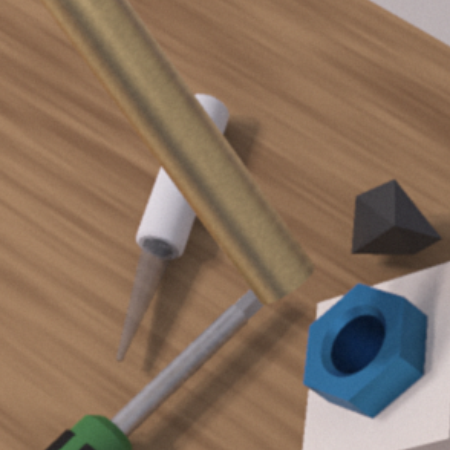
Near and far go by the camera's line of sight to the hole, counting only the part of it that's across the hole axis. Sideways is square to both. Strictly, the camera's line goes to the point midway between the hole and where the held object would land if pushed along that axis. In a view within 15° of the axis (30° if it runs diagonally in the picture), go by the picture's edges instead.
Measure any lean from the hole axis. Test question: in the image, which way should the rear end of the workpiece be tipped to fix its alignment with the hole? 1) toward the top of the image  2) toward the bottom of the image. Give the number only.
2
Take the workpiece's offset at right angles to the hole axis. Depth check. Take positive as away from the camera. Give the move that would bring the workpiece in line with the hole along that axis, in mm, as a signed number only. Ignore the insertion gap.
-1.4
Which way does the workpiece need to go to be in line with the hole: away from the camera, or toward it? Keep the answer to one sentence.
It needs to go toward the camera.
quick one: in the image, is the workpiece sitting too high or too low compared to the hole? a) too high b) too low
a
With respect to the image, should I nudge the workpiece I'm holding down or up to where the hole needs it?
down
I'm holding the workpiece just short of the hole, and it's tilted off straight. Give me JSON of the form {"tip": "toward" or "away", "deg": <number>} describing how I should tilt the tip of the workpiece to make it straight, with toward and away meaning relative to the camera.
{"tip": "away", "deg": 24}
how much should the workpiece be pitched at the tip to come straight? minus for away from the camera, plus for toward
-24°
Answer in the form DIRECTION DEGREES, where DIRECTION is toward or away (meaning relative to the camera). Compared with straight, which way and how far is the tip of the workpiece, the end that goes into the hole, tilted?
toward 24
